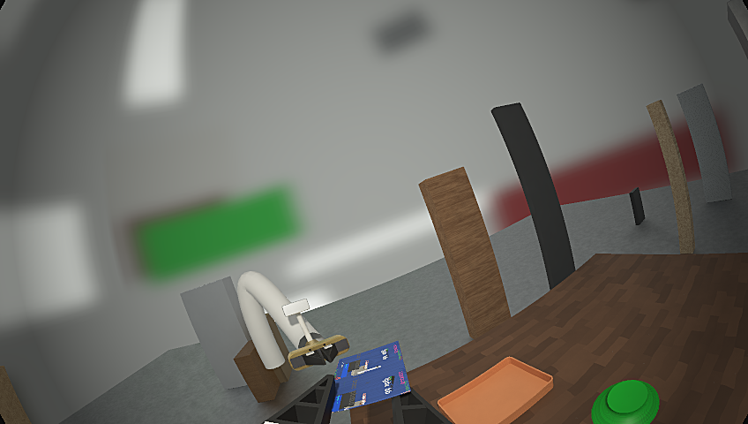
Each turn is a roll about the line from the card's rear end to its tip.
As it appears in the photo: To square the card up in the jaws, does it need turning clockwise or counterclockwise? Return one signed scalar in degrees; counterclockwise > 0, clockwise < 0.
-20
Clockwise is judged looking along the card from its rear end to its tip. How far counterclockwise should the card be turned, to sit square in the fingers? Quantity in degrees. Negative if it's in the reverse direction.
-20
